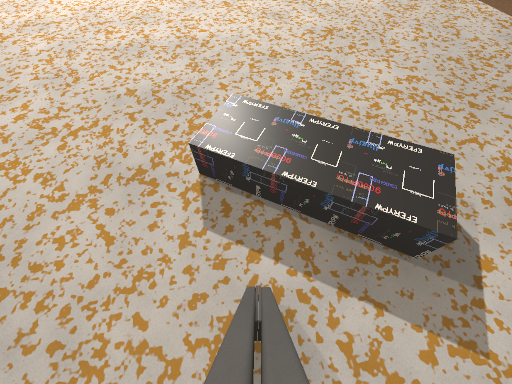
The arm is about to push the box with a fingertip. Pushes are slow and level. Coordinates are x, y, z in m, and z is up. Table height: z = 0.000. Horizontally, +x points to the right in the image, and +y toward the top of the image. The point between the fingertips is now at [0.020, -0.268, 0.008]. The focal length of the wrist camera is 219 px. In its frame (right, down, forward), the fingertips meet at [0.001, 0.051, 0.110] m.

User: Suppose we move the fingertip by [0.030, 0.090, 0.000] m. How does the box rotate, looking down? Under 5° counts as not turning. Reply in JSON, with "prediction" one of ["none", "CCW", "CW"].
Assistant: {"prediction": "CW"}

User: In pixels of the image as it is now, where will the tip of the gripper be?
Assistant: [298, 158]

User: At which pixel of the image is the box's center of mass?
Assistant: [312, 165]

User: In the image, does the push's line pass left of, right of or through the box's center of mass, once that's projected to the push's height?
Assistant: Left of it
